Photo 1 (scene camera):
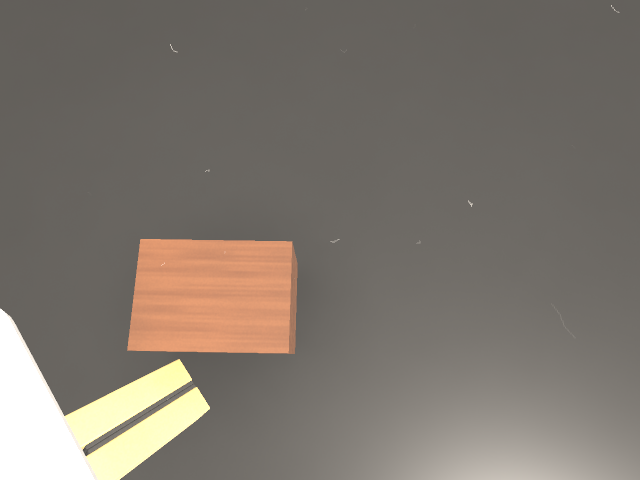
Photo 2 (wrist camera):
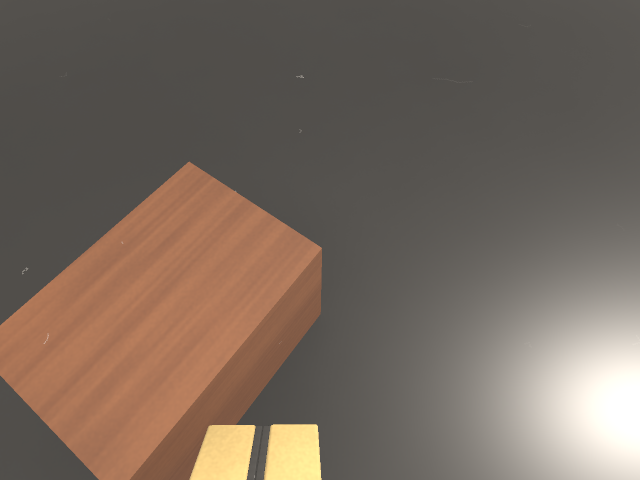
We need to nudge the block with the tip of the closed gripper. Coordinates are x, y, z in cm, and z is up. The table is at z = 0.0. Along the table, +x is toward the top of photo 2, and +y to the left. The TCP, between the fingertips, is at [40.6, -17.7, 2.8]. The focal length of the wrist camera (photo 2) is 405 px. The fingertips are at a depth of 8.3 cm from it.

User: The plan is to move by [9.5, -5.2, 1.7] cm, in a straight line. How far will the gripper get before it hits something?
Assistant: About 2.1 cm
